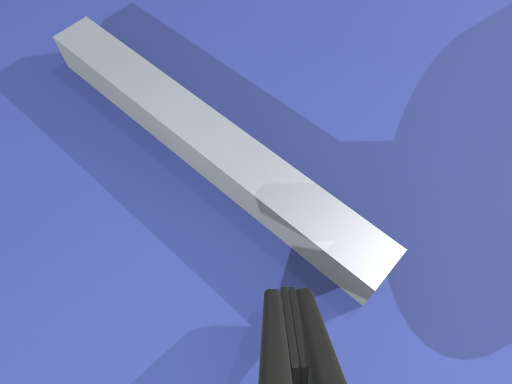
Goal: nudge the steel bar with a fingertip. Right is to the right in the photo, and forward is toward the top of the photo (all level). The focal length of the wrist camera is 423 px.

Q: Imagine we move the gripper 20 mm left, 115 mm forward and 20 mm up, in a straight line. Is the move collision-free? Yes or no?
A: No
